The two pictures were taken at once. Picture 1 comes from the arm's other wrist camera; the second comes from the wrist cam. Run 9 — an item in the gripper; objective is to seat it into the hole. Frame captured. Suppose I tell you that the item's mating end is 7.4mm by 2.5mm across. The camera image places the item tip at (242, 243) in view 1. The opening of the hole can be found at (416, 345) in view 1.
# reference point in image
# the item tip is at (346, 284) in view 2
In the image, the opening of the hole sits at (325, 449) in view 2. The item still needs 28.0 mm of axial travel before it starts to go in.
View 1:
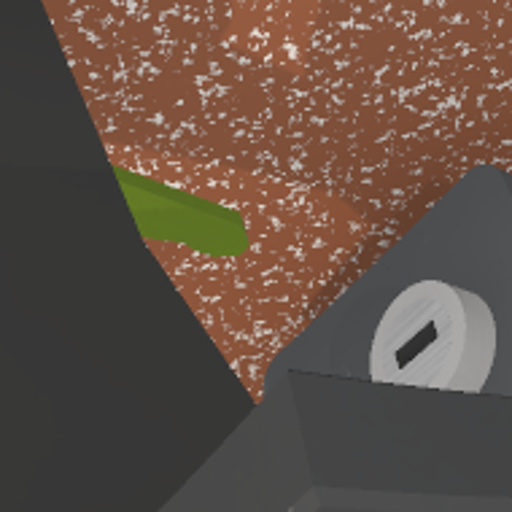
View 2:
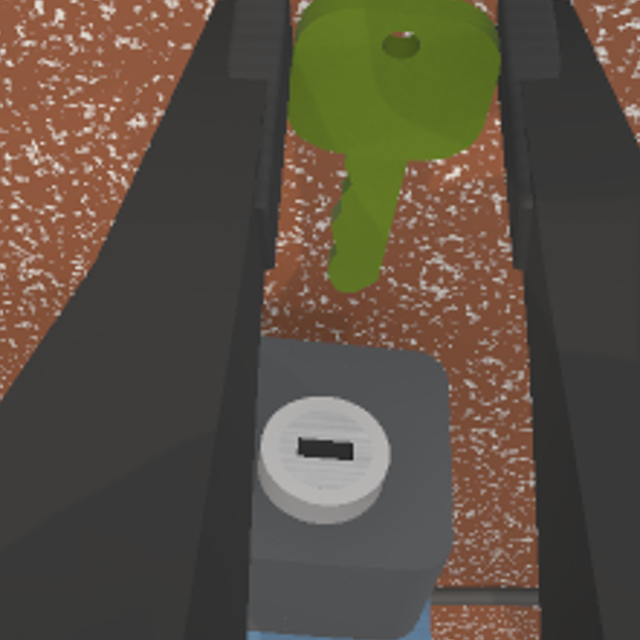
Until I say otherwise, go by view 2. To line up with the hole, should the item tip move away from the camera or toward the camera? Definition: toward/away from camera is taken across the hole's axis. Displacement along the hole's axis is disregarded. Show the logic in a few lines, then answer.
View 2: tip at (346, 284), hole at (325, 449)
View 1: tip at (242, 243), hole at (416, 345)
Let g be the gap along the axis, d the offset away from view 2's camera, and s the offset to the right in view 2
s ≈ -2.2 mm
In view 2 it looks 22.0 mm out along the axis: 0.5 g + 0.87 d + 0.01 s = 22.0
In view 1 it looks 25.8 mm out along the axis: 0.74 g + 0.43 d - 0.52 s = 25.8
Solving: g = 27.9 mm, d = 9.3 mm
Final answer: Toward
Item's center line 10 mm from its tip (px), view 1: (180, 221)
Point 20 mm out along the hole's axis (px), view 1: (307, 311)
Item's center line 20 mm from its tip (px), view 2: (367, 187)
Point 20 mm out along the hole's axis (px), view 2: (342, 376)
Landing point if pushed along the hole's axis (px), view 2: (322, 394)
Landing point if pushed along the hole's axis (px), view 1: (396, 296)
